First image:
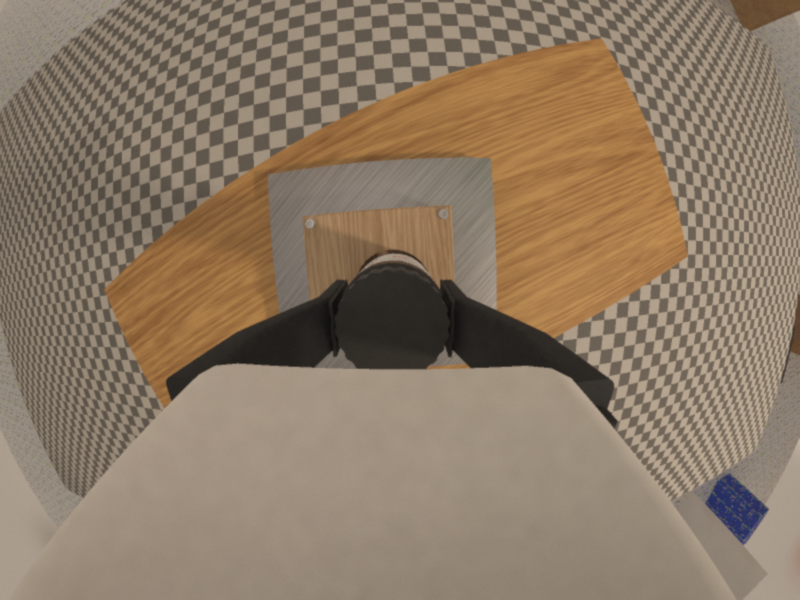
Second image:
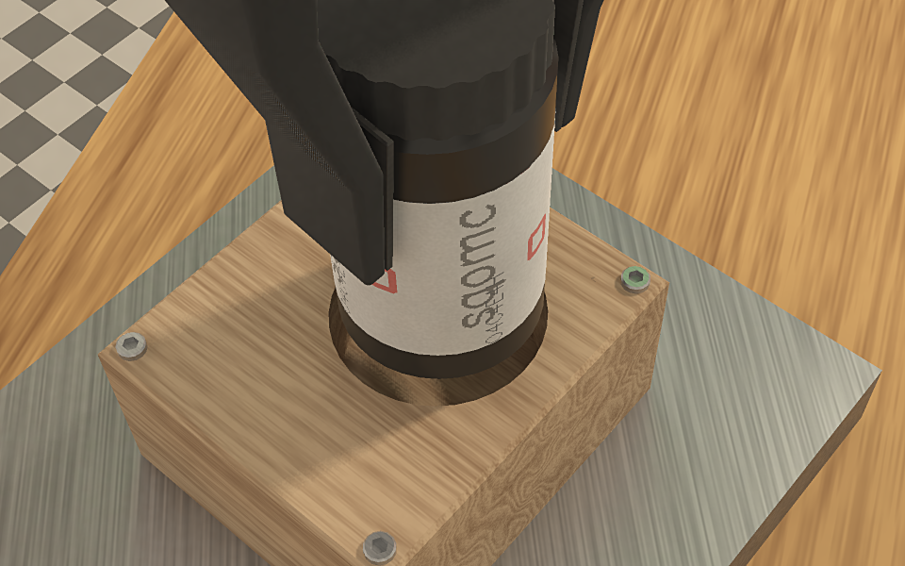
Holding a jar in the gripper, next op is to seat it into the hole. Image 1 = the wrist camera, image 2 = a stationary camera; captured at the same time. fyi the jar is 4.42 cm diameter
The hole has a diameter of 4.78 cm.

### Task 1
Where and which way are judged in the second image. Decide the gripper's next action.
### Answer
It's lined up and straight, so slide it straight in.
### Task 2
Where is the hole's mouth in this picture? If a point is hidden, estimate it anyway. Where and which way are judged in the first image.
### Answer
(392, 287)
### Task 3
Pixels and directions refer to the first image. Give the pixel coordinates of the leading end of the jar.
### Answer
(394, 288)
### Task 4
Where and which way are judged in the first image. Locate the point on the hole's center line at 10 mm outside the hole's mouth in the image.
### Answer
(392, 290)
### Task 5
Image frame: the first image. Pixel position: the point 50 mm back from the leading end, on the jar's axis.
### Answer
(393, 306)
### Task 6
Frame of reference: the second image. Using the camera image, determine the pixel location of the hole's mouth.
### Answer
(438, 311)
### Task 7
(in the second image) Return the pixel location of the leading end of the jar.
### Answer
(441, 296)
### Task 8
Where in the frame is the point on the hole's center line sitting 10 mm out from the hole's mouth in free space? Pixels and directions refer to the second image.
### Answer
(436, 284)
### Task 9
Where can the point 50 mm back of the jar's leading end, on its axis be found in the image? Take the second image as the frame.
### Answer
(434, 139)
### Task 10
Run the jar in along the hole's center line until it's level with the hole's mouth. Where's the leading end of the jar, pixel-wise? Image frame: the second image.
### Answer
(441, 308)
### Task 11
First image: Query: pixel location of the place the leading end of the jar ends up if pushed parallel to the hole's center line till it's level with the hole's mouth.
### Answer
(394, 287)
